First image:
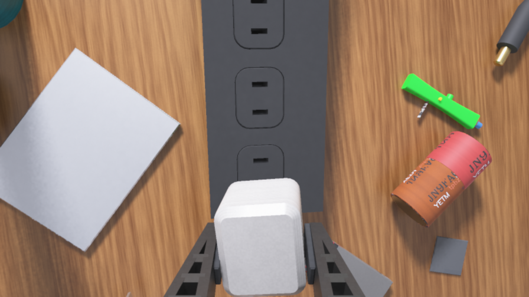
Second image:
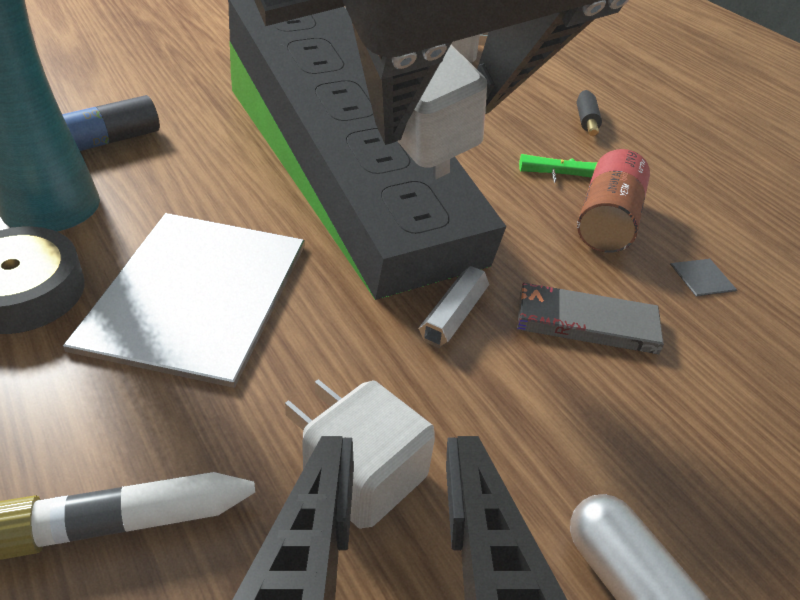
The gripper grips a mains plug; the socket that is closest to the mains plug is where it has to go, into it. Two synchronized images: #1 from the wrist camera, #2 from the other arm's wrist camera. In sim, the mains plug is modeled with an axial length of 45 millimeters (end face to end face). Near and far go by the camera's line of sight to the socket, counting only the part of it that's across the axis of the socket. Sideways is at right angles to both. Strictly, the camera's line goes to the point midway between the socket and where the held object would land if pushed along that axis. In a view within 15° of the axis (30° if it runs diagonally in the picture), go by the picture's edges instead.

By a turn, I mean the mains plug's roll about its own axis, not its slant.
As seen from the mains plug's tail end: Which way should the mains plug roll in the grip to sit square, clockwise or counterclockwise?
Clockwise
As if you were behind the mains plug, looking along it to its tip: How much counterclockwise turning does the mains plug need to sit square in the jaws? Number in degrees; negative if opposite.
-6
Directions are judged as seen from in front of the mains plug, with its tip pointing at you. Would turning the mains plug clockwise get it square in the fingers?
No
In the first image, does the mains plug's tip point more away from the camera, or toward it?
Away
